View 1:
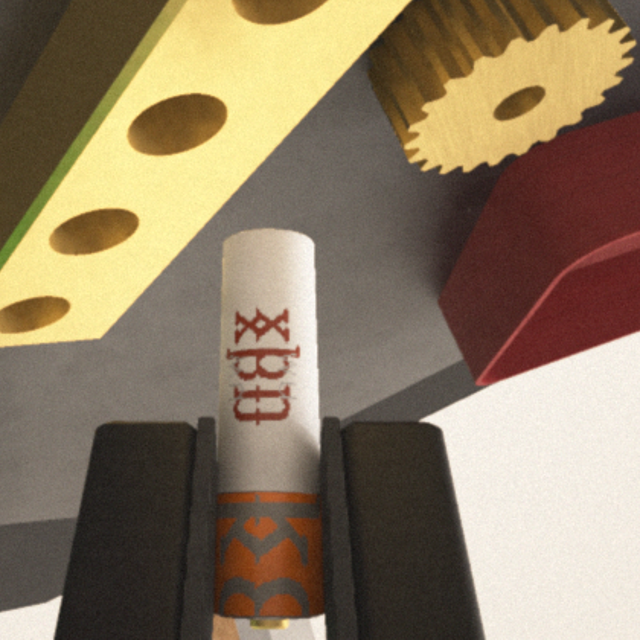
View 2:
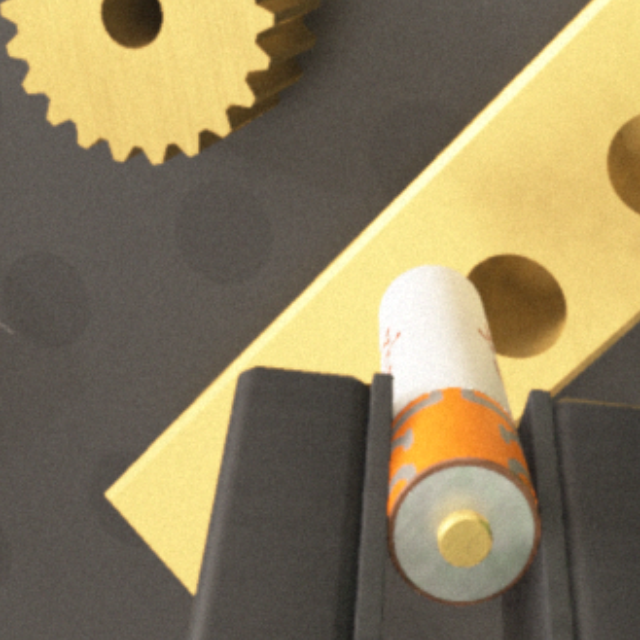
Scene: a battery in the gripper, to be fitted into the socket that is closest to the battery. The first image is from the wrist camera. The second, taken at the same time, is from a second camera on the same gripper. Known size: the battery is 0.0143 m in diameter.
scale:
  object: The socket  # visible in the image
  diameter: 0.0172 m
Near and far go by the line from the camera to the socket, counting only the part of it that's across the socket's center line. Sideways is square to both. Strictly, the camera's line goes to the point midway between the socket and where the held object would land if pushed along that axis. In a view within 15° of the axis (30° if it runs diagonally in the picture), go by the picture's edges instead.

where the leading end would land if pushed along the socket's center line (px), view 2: x=468, y=255
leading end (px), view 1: x=268, y=242
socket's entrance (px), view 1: x=178, y=125
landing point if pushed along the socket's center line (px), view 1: x=227, y=132
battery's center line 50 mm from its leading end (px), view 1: x=269, y=616
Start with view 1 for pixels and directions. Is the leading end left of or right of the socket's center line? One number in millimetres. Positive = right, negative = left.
8
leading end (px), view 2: x=431, y=314
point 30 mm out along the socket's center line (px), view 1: x=232, y=291
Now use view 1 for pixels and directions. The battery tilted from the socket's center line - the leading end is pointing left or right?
right
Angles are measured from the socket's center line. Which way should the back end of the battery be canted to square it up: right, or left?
It should be canted right.
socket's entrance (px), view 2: x=512, y=306
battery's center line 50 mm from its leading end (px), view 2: x=464, y=534
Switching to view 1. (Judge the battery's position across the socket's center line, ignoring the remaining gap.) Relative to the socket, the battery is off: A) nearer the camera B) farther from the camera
B
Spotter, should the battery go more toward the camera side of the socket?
Yes
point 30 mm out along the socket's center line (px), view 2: x=467, y=403
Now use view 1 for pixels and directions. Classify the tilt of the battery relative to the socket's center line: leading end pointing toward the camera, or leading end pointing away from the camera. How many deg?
toward, 3 degrees
